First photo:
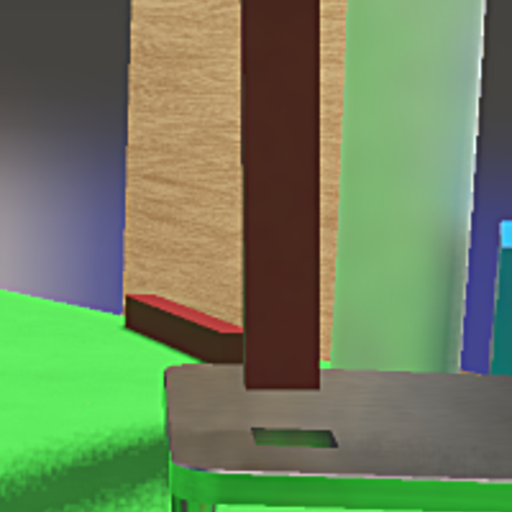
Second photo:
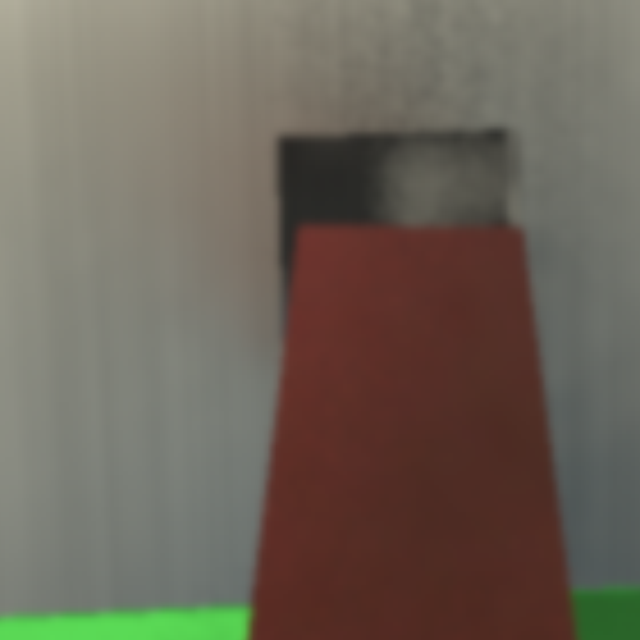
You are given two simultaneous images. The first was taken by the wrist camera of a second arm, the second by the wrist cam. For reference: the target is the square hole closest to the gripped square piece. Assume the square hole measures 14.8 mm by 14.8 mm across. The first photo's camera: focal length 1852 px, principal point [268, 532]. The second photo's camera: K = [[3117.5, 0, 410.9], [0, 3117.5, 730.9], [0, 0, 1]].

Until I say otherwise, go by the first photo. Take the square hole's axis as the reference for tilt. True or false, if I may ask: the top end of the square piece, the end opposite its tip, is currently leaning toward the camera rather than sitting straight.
False

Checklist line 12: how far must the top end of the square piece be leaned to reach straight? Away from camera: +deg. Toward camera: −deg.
-5.3°

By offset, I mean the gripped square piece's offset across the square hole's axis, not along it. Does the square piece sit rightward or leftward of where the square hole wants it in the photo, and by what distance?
Leftward, 2.9 mm

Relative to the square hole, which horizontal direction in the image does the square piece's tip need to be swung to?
Left

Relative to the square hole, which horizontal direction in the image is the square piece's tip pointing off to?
Right
